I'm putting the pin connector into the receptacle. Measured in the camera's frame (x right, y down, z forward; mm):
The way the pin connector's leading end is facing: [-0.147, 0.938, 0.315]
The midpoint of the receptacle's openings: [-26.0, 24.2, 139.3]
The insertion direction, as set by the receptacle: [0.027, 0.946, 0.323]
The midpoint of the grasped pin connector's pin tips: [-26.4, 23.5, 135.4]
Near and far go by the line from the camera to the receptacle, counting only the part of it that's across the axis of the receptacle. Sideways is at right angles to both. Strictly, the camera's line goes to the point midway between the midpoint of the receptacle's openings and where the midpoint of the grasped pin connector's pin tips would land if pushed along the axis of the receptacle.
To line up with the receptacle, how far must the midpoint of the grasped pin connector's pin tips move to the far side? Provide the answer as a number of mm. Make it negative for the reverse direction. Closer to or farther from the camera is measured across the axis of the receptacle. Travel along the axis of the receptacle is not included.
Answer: +3.3
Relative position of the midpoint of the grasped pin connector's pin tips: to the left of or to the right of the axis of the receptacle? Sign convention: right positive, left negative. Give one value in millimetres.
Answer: -1.1
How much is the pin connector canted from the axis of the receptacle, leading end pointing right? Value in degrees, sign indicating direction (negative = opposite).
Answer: -10
